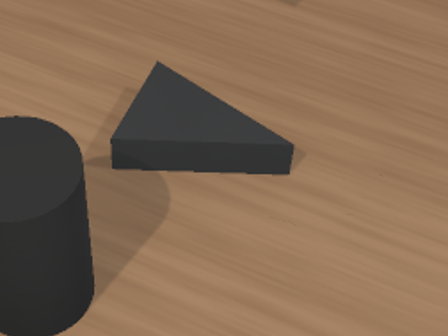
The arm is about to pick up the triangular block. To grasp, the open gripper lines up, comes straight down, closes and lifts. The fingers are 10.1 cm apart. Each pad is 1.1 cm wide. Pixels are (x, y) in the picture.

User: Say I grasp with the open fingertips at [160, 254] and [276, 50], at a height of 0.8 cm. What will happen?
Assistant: It's held firmly, and lifts cleanly.
